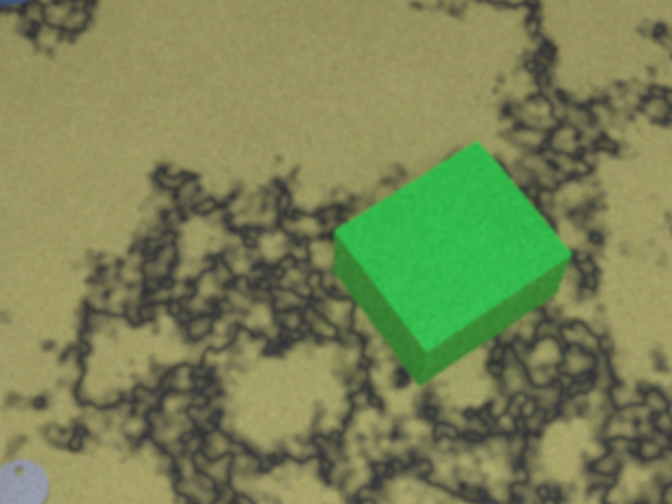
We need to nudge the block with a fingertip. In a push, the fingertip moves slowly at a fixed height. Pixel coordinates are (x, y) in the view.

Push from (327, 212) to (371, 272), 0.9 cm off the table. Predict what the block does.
It slides, and turns counterclockwise by about 20° (seen from above).
